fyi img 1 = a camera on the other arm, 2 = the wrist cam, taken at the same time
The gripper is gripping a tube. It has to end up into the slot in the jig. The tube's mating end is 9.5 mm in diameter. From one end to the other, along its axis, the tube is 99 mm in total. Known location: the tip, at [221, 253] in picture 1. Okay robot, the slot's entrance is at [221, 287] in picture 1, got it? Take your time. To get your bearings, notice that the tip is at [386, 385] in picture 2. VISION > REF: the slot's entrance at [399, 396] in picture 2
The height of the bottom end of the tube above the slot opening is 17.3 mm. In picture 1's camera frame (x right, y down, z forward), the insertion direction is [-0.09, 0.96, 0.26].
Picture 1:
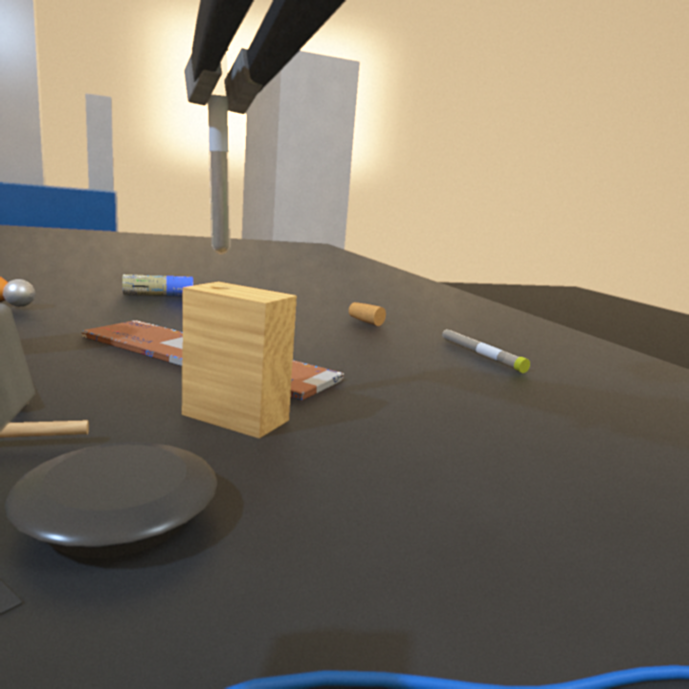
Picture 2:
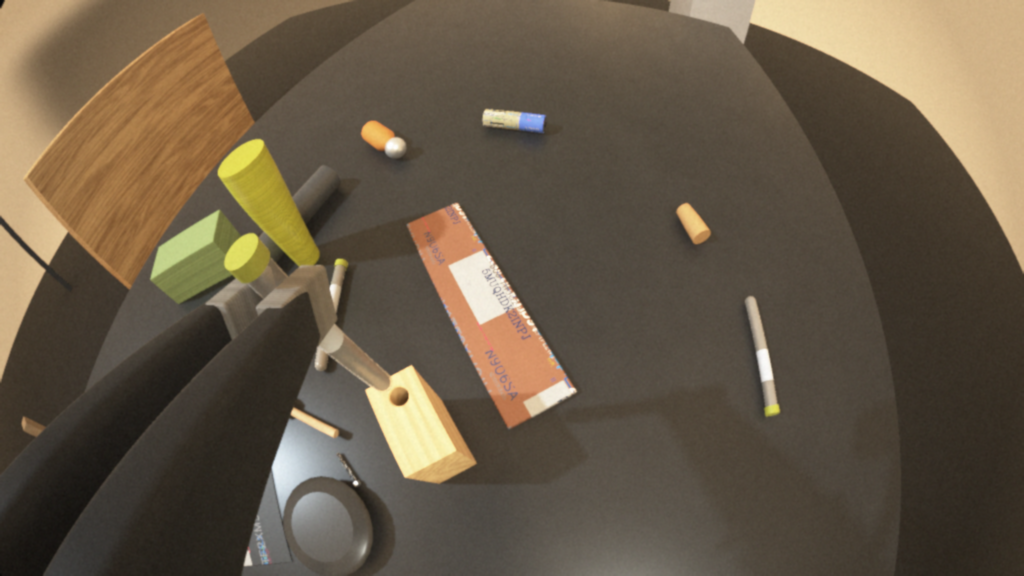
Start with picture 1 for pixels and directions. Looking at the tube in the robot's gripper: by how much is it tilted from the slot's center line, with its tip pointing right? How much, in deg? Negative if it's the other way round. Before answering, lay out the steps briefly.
Tip at [221, 253]
50 mm back along its center line: [218, 149]
If it were straight, that would be at [224, 149]
The difference has a component of 5.3 px left
At about 2.14 px/mm, that's 5.3 / 2.14 = 2.5 mm
Its rear end leans asin(2.5 / 50) = 3° that way, so its tip points right
=> 3
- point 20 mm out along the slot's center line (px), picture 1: [222, 248]
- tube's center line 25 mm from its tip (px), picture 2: [361, 365]
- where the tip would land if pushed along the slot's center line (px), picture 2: [398, 396]
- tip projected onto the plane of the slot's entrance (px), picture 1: [220, 287]
